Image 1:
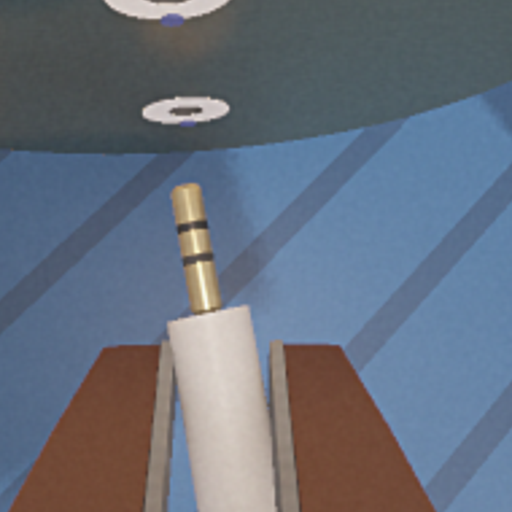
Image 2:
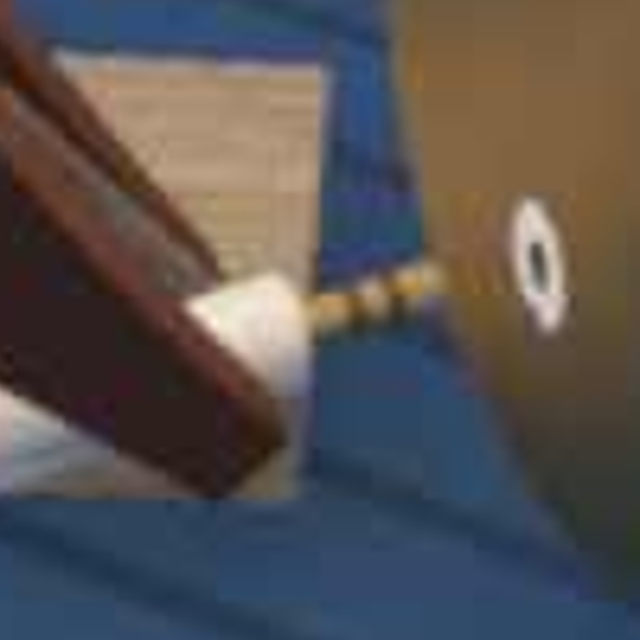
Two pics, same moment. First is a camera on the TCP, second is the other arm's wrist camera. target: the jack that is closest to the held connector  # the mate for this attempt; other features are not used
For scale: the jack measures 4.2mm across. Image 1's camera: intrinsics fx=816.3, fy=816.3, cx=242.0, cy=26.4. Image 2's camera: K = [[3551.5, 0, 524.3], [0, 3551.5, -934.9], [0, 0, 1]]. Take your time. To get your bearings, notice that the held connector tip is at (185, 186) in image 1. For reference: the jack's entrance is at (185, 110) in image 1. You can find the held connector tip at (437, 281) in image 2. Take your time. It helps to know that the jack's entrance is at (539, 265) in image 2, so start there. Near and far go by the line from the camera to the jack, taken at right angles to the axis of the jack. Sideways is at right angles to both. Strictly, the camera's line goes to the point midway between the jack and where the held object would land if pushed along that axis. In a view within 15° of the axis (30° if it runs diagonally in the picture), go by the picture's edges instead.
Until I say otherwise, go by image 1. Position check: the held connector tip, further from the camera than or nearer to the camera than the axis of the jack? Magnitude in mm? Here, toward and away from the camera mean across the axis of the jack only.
0.0 mm

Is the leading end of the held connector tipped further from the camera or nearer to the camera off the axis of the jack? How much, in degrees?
2.0 degrees nearer

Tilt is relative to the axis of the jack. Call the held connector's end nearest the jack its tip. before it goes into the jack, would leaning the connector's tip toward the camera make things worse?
yes

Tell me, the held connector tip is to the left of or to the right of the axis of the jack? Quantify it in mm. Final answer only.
0.5 mm left

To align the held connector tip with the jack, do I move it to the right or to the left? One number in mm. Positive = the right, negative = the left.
0.5

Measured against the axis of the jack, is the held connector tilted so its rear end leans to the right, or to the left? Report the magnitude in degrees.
7.4 degrees right

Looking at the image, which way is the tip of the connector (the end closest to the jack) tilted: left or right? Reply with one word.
left
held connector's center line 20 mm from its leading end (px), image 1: (218, 372)
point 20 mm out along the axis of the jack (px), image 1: (194, 287)
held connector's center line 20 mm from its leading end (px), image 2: (217, 353)
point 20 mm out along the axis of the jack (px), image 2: (312, 310)
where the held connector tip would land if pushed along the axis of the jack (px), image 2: (536, 261)
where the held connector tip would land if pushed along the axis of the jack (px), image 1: (181, 110)
